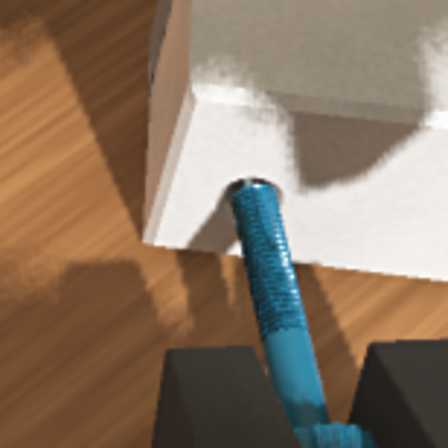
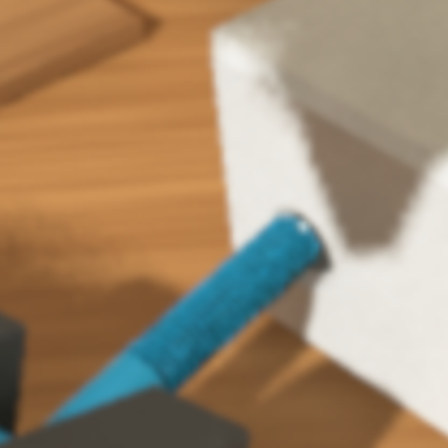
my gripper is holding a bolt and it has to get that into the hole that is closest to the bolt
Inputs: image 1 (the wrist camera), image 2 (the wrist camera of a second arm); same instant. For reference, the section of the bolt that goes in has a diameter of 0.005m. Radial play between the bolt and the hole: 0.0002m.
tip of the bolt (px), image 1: (253, 196)
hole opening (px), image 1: (249, 200)
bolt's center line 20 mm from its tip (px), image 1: (288, 350)
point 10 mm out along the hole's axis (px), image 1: (249, 270)
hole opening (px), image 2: (302, 249)
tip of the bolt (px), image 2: (295, 239)
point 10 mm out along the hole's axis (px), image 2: (204, 306)
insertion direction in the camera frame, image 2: [0.74, -0.50, 0.46]
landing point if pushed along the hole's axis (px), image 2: (301, 236)
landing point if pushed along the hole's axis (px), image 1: (253, 192)
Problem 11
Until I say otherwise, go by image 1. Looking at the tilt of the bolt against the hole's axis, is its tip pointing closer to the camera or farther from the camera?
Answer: closer
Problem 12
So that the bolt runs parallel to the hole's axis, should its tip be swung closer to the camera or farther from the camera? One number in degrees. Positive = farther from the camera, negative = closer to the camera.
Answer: 6
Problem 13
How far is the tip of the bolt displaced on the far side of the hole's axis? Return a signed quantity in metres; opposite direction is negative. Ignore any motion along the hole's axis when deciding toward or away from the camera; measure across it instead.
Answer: -0.0013
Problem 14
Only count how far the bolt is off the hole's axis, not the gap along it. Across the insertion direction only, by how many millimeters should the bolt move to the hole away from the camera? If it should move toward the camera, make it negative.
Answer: +1.3 mm
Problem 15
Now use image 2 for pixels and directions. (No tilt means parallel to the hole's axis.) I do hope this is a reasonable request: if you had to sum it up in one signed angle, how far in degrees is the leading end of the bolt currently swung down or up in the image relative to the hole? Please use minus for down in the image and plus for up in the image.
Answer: +10°
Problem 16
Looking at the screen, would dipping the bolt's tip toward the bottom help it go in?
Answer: Yes
